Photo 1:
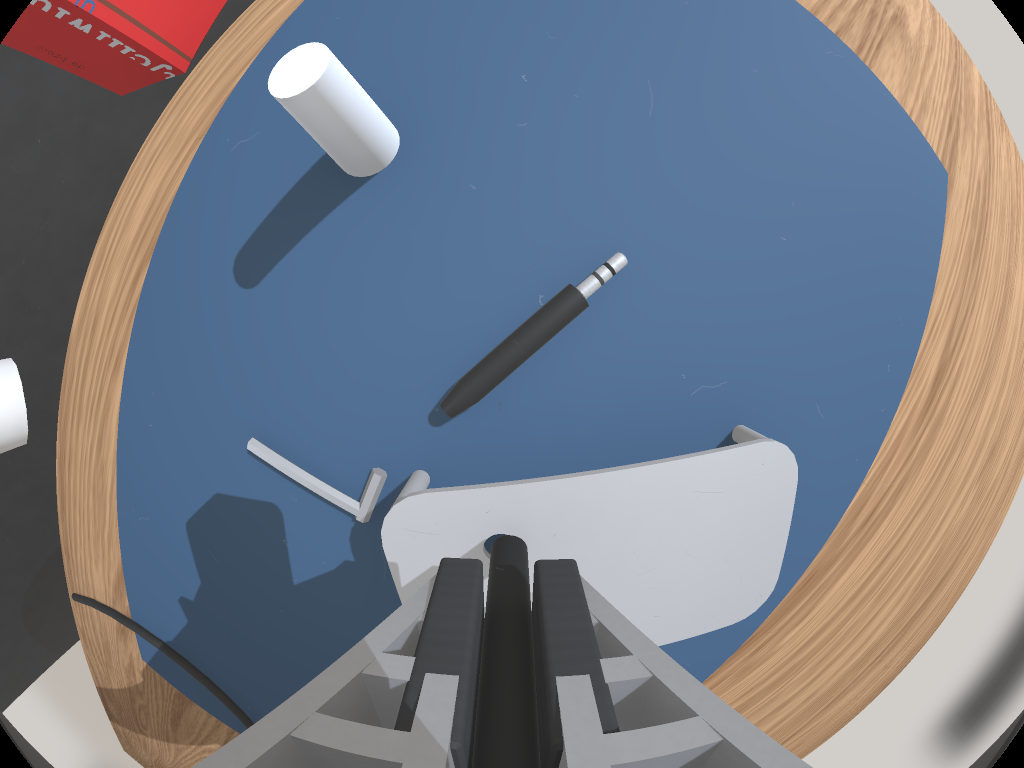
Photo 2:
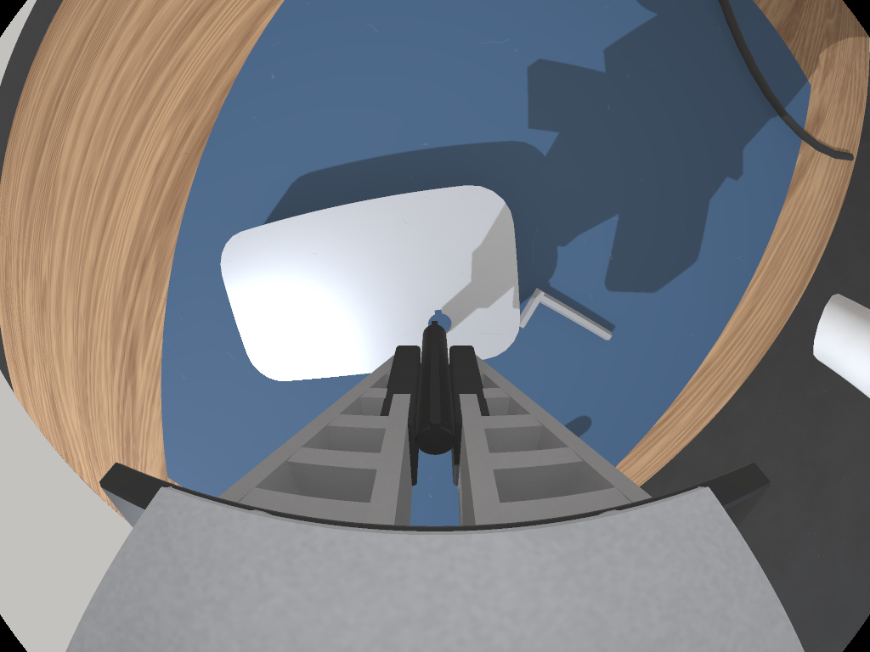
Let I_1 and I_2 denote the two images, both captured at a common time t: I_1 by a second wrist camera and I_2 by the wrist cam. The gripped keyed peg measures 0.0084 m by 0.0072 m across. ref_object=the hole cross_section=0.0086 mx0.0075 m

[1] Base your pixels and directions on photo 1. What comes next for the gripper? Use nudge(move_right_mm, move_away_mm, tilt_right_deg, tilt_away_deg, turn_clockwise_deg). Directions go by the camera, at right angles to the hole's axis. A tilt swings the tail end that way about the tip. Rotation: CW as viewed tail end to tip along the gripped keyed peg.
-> nudge(-1.6, 2.1, 0, 0, -8)
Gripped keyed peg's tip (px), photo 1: (509, 549)
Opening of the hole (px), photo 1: (501, 548)
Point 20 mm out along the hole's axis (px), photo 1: (498, 613)
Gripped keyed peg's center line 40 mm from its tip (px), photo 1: (506, 727)
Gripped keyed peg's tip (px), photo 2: (434, 334)
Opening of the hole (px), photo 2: (439, 324)
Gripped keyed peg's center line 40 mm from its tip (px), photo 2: (435, 415)
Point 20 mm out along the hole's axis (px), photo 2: (441, 353)
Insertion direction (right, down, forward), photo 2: [0.00, -0.38, 0.93]
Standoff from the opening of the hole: 3.3 mm
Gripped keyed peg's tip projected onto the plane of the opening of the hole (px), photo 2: (434, 330)
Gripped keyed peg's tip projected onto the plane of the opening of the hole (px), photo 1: (509, 540)

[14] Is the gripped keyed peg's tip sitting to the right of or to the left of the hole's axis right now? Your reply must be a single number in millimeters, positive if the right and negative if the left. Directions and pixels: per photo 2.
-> -1.7

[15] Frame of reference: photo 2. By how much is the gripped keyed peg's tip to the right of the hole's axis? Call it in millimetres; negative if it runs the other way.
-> -1.7
